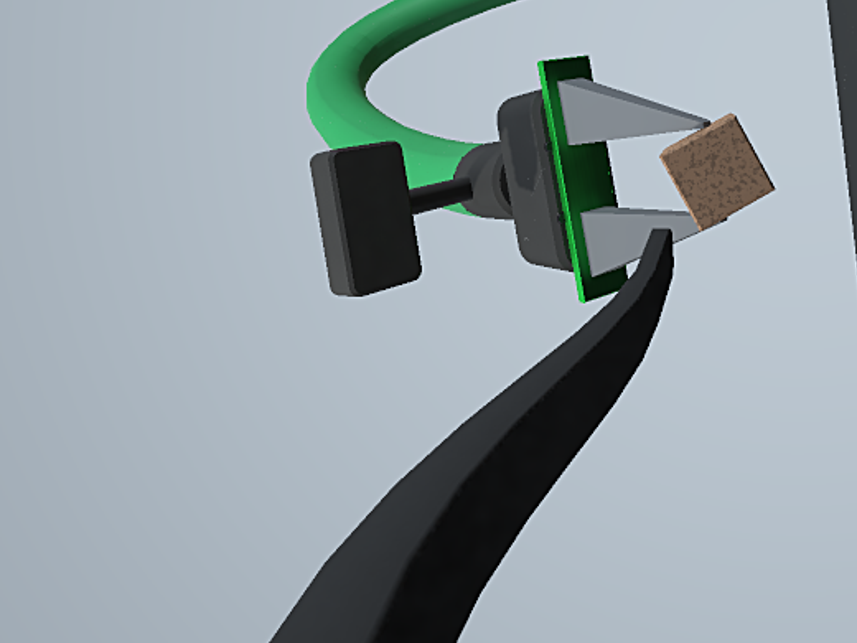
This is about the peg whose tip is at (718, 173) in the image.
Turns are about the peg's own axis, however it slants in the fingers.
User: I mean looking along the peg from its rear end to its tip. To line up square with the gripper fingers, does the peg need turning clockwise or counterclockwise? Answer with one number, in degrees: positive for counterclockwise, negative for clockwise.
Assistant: +18.5
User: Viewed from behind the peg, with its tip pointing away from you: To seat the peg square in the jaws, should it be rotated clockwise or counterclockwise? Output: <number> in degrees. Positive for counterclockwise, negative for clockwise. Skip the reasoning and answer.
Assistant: +18.5
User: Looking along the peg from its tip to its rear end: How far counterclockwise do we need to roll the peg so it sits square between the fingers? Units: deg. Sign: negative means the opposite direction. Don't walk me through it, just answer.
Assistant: -18.5
